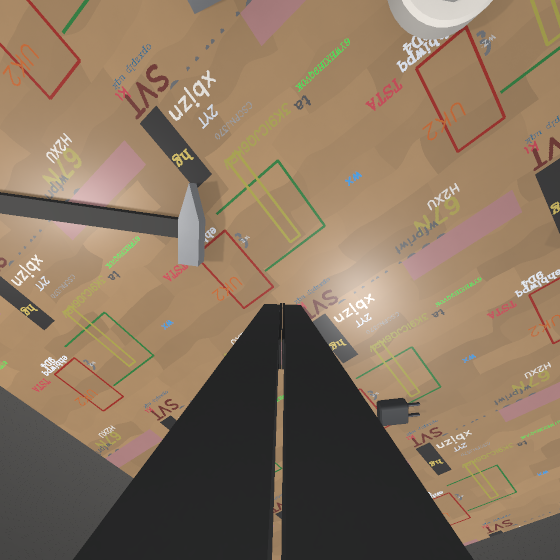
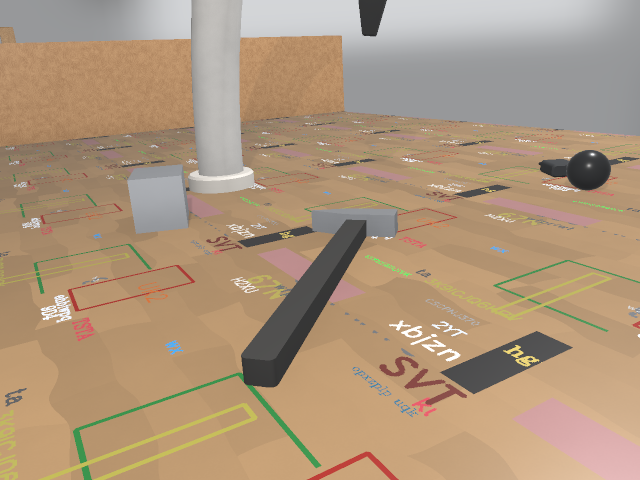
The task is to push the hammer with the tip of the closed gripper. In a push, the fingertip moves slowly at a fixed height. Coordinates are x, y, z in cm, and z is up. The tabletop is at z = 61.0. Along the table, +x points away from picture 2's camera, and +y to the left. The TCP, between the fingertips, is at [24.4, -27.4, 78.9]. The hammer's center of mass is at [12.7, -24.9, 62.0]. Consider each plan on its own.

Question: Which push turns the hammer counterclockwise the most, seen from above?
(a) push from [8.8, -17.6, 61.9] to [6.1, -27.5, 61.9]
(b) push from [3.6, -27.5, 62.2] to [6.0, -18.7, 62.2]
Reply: (a)
